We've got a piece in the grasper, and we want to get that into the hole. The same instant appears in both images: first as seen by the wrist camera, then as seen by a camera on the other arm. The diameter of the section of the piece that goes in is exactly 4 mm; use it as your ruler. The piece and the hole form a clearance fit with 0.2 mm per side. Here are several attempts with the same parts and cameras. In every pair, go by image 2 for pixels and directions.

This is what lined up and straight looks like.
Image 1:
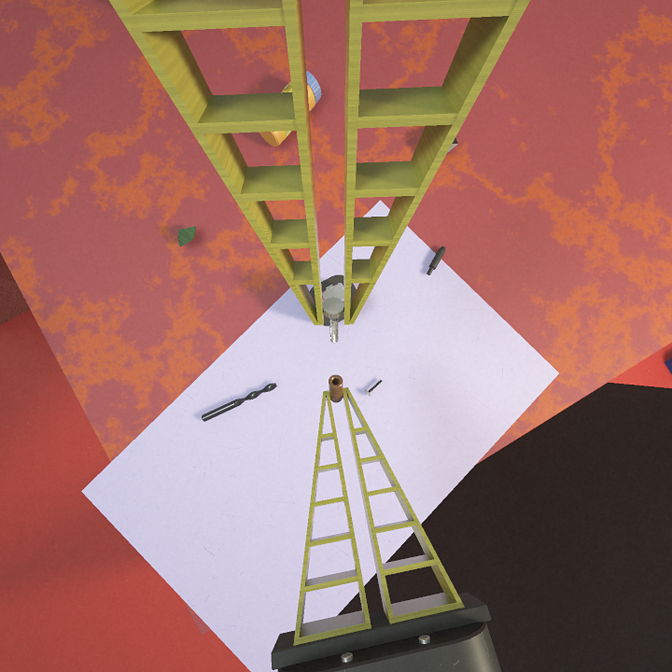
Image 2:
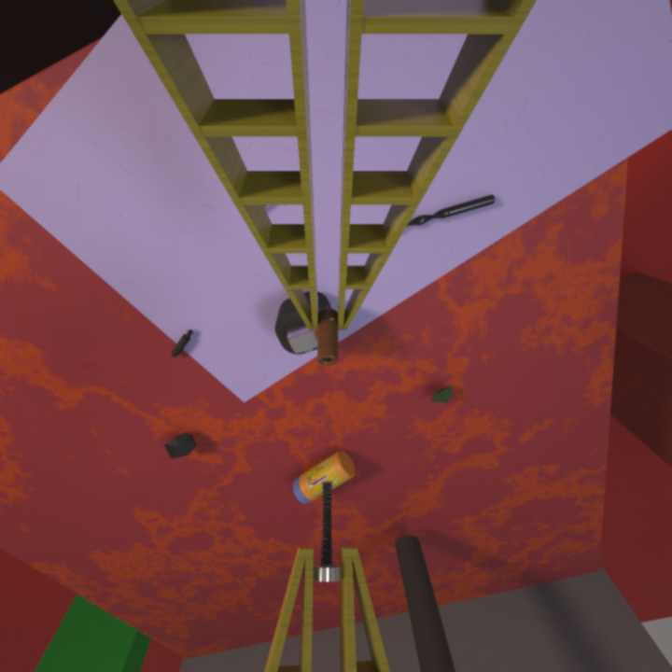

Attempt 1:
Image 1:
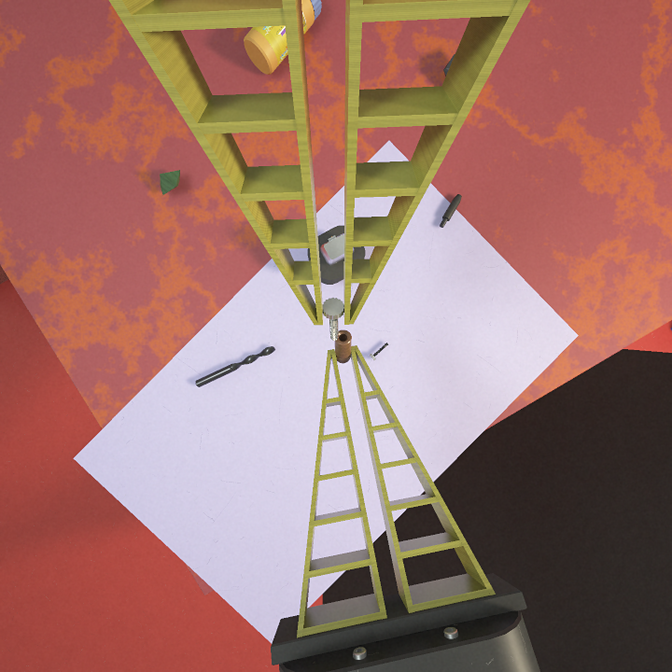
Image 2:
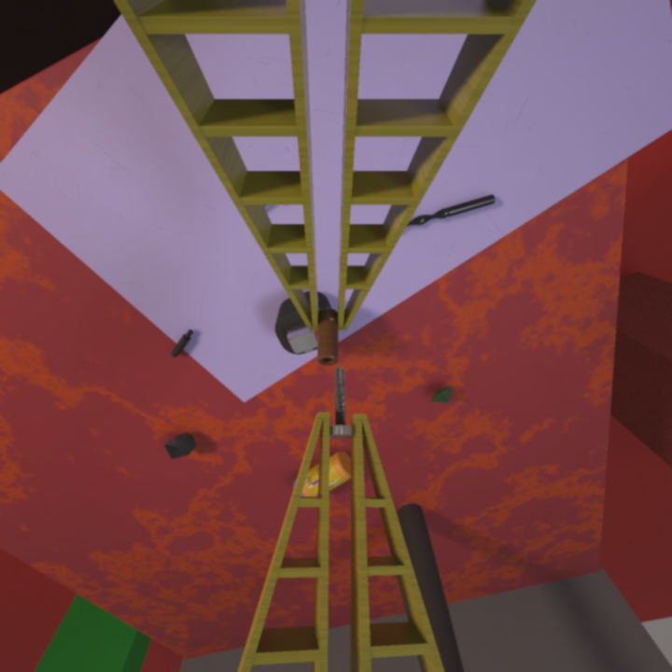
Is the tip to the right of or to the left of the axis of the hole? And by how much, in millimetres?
4.8 mm right
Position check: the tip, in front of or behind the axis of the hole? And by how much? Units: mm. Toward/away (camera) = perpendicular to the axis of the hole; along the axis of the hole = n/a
1.5 mm in front
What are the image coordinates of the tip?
(339,368)
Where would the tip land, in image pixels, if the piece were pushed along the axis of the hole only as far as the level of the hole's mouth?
(339,359)

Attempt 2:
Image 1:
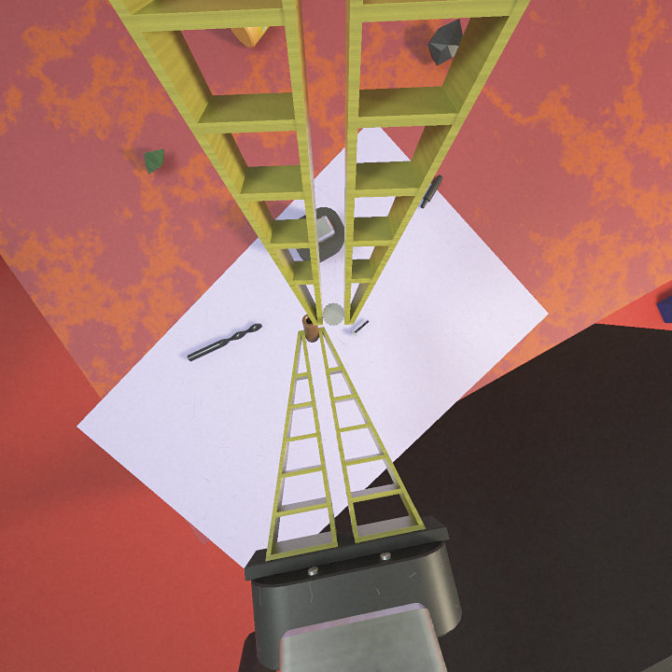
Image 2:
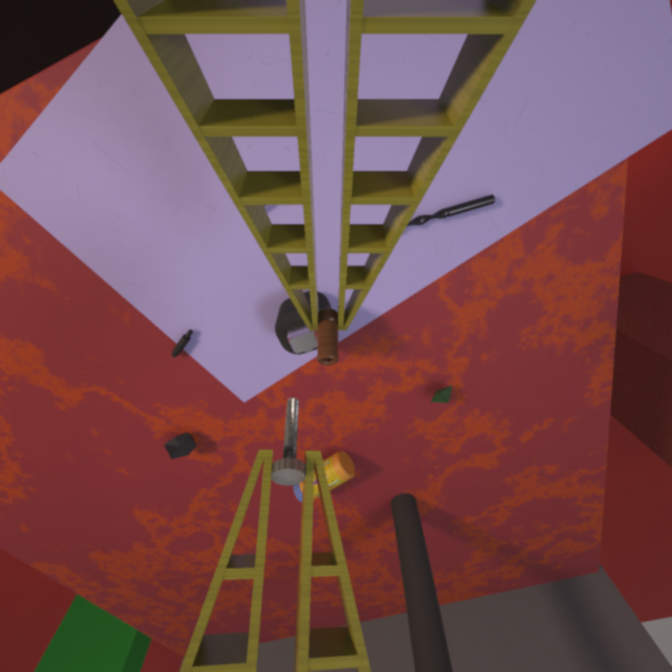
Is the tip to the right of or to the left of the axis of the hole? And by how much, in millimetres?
12.3 mm left
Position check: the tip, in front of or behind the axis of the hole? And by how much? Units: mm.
12.7 mm in front
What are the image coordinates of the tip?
(293,401)
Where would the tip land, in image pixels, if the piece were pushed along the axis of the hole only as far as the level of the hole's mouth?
(296,346)

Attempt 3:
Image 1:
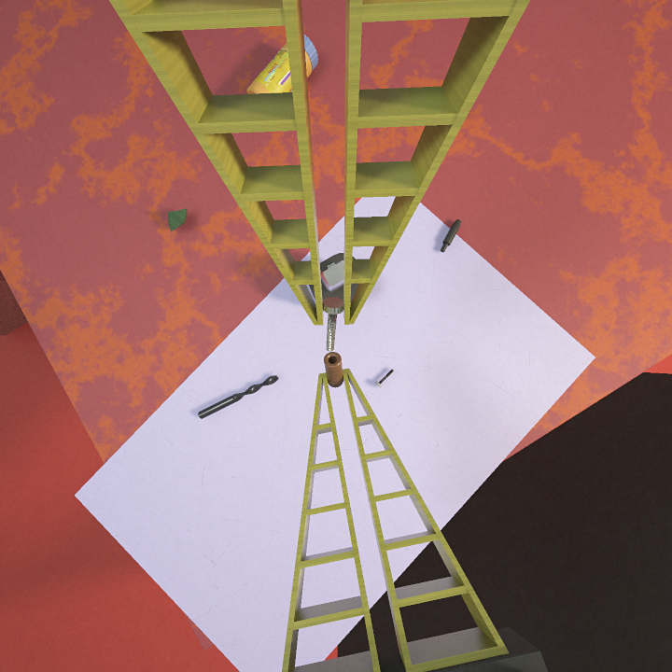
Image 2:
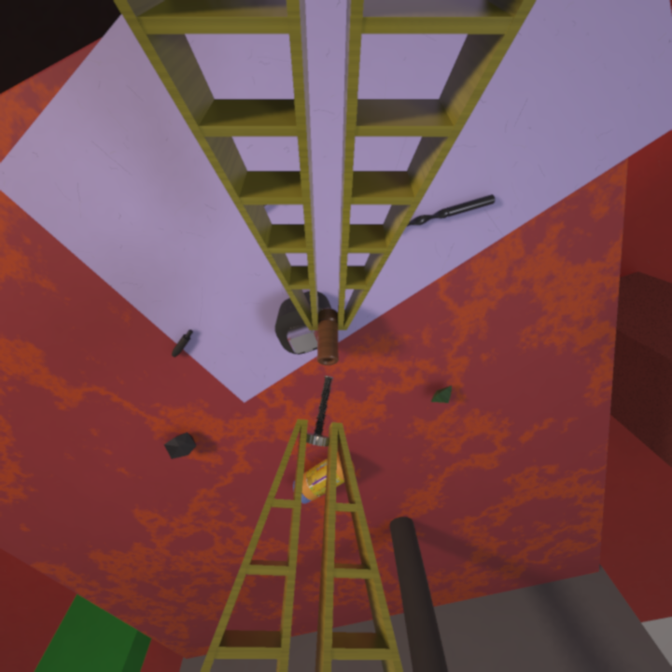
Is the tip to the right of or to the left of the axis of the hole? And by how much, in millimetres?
0.4 mm right
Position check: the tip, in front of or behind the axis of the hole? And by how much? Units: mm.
2.1 mm behind
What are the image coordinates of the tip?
(328,376)
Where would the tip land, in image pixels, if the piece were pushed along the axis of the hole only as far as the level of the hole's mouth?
(328,363)

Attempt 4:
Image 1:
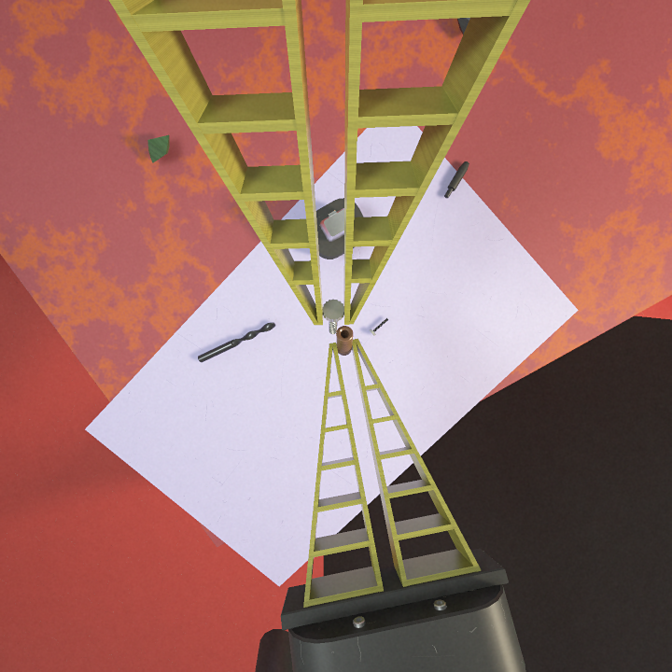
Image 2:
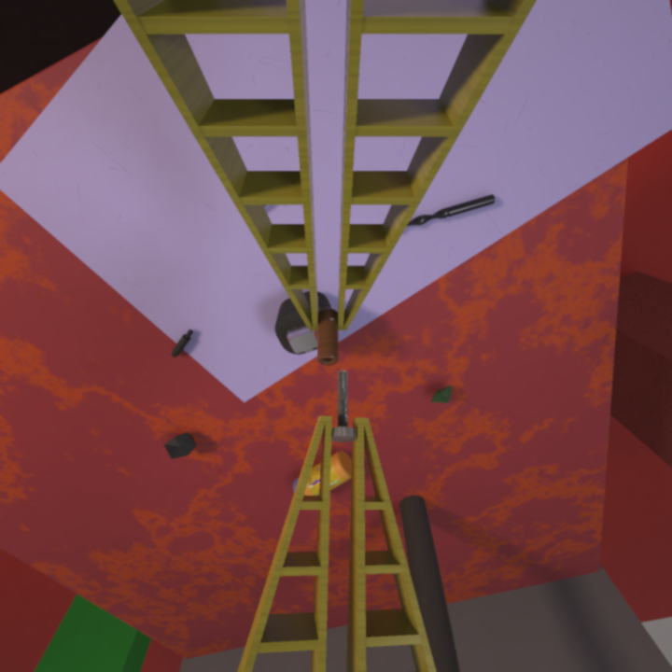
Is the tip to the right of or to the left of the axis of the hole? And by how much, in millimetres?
6.0 mm right
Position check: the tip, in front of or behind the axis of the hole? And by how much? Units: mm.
0.6 mm behind
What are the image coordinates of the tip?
(342,372)
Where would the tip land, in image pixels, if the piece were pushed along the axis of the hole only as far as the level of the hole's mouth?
(342,361)
